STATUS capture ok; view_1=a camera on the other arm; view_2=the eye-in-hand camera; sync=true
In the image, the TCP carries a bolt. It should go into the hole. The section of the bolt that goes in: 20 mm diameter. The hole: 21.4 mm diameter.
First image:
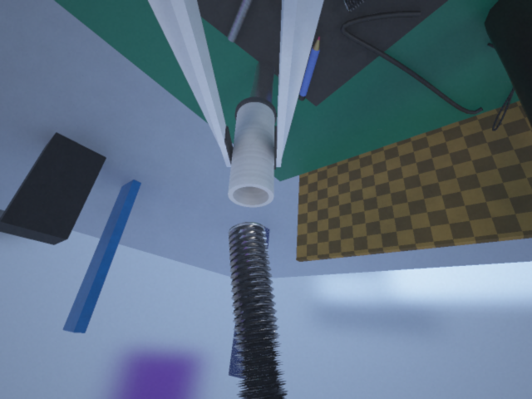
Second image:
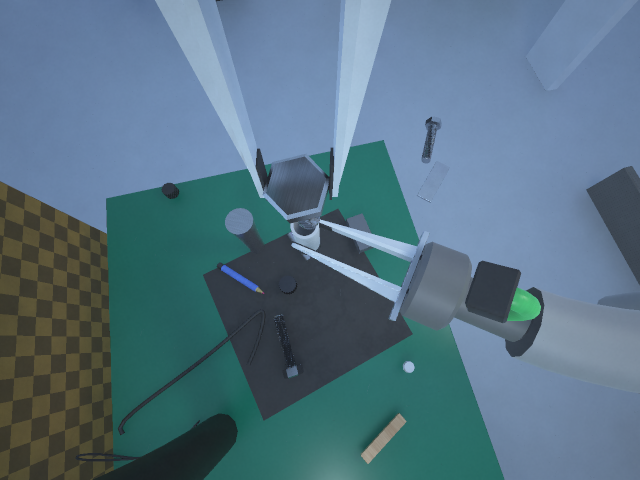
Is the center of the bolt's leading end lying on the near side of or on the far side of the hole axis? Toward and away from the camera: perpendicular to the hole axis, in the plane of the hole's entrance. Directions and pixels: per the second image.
near side
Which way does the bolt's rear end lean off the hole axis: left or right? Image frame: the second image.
left
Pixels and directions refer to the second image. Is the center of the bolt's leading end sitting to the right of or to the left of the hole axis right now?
right
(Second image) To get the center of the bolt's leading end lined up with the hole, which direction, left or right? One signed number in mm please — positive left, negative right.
5
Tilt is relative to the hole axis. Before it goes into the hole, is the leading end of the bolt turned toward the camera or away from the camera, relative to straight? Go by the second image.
away
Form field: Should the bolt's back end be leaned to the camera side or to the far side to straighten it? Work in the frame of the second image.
The back end should be leaned 9° to the far side.
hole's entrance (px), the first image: (250, 196)
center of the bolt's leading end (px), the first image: (246, 230)
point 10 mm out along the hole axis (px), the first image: (250, 211)
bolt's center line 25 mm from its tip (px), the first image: (251, 277)
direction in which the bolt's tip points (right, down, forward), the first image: [-0.14, -0.84, 0.53]
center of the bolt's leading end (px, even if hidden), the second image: (308, 218)
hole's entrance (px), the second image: (304, 224)
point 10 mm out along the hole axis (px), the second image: (303, 221)
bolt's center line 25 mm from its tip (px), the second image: (306, 213)
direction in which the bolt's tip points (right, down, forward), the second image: [0.01, 0.06, 1.00]
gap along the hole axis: 24 mm
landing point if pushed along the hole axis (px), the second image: (310, 226)
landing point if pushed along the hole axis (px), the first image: (249, 191)
